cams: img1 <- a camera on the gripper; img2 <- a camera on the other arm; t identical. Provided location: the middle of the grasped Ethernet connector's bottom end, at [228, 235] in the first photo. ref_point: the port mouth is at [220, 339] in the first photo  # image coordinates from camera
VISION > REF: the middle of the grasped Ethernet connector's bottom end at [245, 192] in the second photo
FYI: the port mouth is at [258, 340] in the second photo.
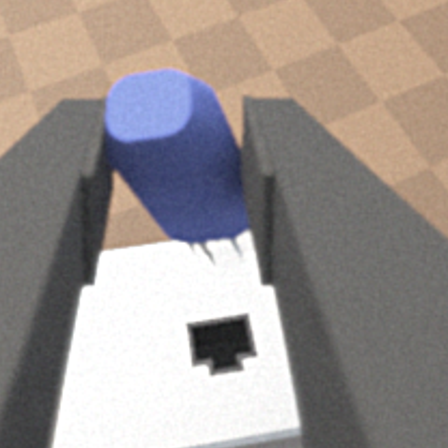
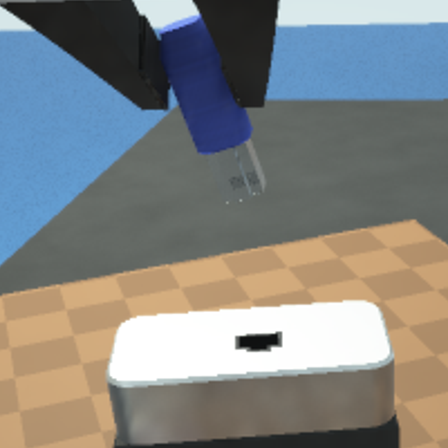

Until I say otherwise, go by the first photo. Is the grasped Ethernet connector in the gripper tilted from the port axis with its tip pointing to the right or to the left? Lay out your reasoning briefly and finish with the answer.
Tip at [228, 235]
30 mm back along its center line: [183, 161]
If it were straight, that would be at [238, 145]
The difference has a component of 52.8 px to the left
At about 7.18 px/mm, that's 52.8 / 7.18 = 7.4 mm
Its top leans asin(7.4 / 30) = 14° that way, so its tip points to the right
=> Right
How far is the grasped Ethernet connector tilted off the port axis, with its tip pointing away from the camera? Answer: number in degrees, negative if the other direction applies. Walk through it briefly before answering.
Tip at [228, 235]
30 mm back along its center line: [183, 161]
If it were straight, that would be at [238, 145]
The difference has a component of 19.4 px nearer to the camera
At about 6.41 px/mm, that's 19.4 / 6.41 = 3.0 mm
Its top leans asin(3.0 / 30) = 6° that way, so its tip points further from the camera
=> 6
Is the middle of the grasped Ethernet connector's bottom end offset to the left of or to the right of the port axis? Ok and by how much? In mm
0.9 mm left
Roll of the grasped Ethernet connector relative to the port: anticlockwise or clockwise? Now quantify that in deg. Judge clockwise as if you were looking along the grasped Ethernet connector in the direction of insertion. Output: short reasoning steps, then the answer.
Across its tip, its midline runs from [195, 239] to [262, 231]
Matched to the port, that would run from [195, 243] to [261, 226]
So it's rolled about 8° clockwise
=> 8° clockwise
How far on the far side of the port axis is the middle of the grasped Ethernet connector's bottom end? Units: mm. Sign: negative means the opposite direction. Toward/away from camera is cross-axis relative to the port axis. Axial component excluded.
3.2
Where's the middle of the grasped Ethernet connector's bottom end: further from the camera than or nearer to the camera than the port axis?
Further
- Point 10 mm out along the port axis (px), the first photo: [223, 323]
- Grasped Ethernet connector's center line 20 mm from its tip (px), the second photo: [219, 124]
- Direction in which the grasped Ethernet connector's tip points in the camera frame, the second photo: [0.31, 0.79, 0.53]
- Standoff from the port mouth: 44.7 mm
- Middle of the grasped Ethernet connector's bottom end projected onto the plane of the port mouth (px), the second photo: [258, 335]
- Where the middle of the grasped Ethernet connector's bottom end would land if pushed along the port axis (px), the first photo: [218, 323]
